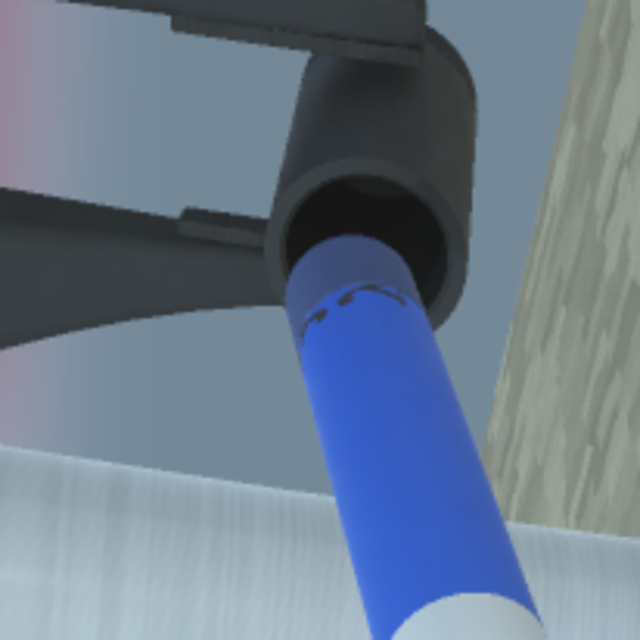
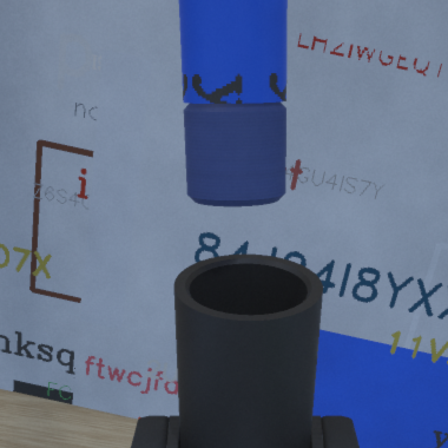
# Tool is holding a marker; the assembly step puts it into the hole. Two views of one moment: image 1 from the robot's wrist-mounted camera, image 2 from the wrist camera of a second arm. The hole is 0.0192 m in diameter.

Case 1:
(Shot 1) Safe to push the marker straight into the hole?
No. Tilt the marker's back end 11.4° to the left and 3.1° away from the viewer, pivoting on its leading end. Move the marker 1.9 mm away from the viewer. Then slide it straight in.
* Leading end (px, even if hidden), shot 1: (349, 295)
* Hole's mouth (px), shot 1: (366, 258)
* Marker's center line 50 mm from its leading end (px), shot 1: (421, 522)
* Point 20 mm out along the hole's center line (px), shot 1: (355, 336)
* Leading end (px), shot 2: (236, 199)
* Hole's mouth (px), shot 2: (248, 284)
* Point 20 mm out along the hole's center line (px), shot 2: (251, 160)
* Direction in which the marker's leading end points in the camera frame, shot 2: [0.01, 0.91, 0.41]
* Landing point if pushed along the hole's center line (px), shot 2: (235, 287)
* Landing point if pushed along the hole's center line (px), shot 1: (358, 240)
